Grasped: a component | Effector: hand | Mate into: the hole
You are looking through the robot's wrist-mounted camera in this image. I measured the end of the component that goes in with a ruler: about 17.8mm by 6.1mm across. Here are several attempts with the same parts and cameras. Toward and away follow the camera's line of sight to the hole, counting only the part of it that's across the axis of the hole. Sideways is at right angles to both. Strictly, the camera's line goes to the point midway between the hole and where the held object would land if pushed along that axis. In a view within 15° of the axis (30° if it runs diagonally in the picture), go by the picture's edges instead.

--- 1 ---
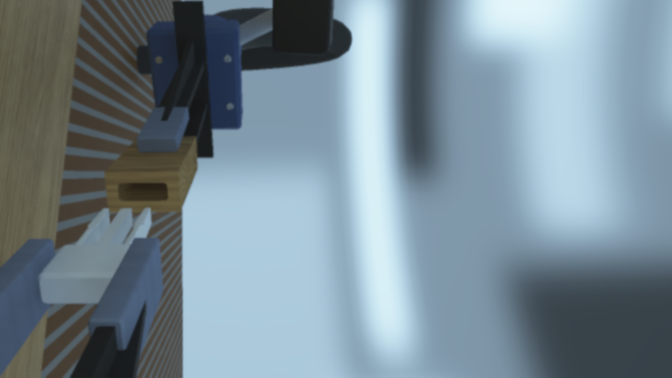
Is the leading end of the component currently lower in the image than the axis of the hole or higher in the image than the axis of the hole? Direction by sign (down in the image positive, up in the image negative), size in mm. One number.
0

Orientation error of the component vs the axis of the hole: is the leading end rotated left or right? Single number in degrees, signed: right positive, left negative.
0

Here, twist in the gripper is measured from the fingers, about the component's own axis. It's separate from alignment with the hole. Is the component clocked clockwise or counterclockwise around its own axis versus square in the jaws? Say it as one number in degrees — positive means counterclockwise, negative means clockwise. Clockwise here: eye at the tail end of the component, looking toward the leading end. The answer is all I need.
0
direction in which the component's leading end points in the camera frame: [0.02, -0.23, 0.97]

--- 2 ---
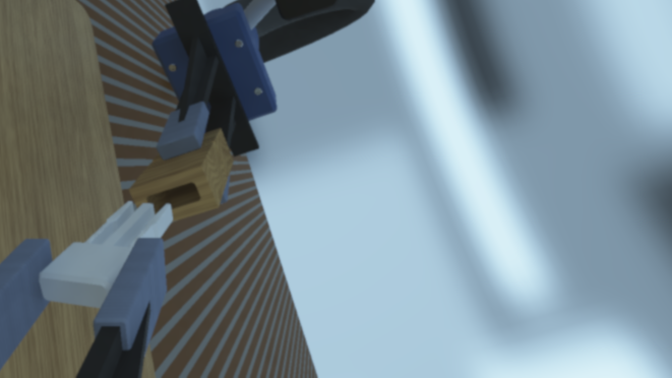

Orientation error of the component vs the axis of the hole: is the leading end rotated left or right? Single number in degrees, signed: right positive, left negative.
8

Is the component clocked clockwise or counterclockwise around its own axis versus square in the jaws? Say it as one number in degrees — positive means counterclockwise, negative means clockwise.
4
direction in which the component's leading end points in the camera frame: [0.26, -0.31, 0.91]

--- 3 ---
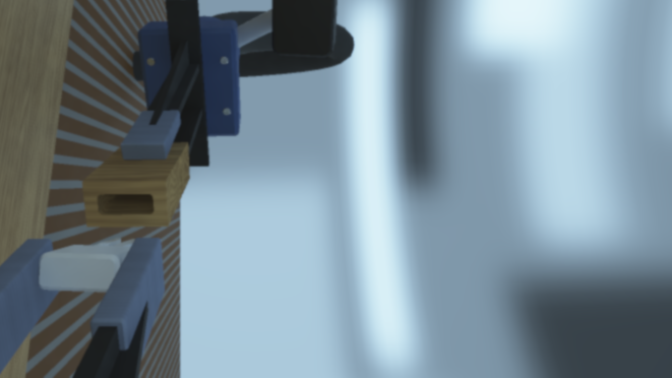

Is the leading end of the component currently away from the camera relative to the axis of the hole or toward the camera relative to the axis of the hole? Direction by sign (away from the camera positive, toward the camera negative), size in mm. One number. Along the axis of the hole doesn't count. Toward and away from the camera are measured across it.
10

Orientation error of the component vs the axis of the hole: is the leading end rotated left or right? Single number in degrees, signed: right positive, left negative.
16

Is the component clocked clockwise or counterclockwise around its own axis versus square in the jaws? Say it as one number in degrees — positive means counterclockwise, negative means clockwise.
-1
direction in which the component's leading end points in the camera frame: [0.12, 0.15, 0.98]

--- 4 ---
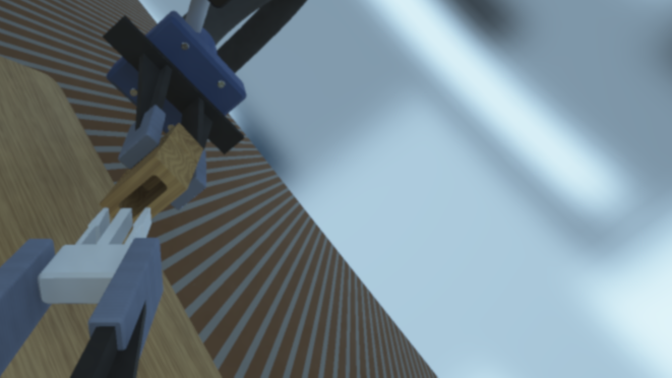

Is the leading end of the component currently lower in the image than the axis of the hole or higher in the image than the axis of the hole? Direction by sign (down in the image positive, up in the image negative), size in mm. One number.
3

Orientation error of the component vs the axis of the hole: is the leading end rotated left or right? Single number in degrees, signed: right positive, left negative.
0

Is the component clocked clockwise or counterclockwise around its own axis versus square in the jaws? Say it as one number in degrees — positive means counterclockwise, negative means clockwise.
0
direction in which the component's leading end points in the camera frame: [0.02, -0.23, 0.97]

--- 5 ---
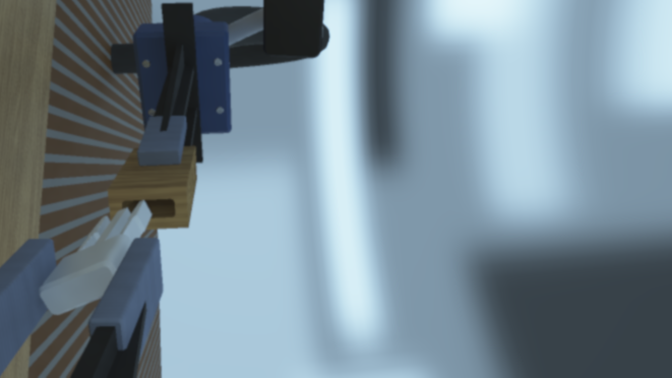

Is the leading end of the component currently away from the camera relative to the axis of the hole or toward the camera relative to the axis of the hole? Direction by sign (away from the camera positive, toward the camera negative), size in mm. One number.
-1

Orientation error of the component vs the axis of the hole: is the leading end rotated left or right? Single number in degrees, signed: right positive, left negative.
4

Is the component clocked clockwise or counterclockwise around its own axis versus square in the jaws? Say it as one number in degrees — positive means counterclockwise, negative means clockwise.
23
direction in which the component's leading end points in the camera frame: [0.02, -0.23, 0.97]

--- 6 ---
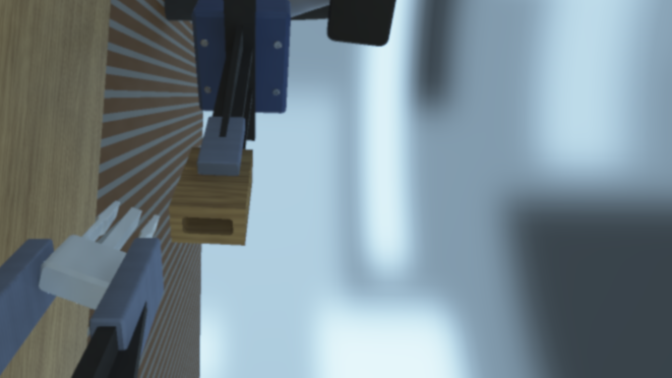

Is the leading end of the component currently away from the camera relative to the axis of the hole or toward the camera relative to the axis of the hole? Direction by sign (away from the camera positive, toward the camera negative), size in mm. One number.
-4

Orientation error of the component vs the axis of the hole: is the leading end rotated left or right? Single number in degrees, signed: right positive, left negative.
6

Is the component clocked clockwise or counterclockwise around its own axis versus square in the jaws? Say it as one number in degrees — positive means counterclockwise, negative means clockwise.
-19
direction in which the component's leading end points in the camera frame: [0.10, -0.23, 0.97]

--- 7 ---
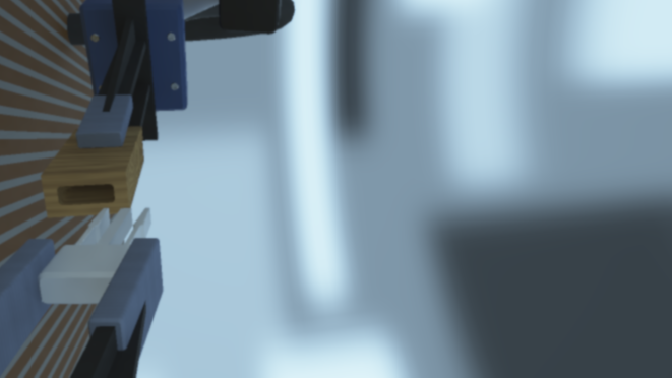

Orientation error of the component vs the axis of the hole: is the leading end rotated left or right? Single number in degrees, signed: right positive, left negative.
9

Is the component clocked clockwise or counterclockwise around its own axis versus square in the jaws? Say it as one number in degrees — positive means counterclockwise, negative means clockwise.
0
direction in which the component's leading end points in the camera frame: [0.02, -0.23, 0.97]
